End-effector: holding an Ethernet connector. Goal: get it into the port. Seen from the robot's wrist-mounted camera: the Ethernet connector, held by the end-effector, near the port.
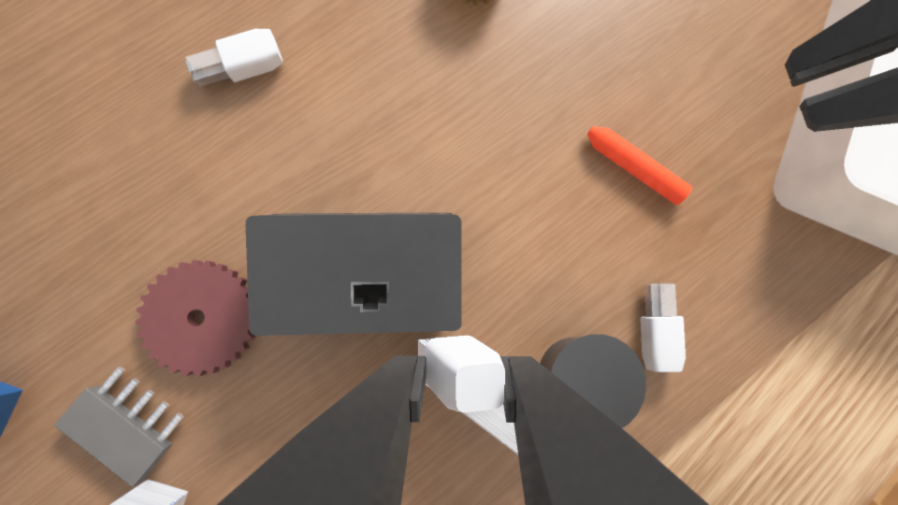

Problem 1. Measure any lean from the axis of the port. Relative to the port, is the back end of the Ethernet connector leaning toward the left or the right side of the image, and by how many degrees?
Toward the right side, 13 degrees

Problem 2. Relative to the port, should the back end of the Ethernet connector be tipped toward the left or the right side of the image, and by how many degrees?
Toward the left side, 13 degrees

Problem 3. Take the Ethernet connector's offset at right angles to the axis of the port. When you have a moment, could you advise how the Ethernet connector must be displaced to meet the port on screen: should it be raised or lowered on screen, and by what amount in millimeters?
Raised, 12.5 mm

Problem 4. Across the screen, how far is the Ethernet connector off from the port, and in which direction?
22.5 mm to the right

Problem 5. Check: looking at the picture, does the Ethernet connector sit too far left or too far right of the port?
Too far right

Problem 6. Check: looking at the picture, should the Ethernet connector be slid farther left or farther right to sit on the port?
Farther left
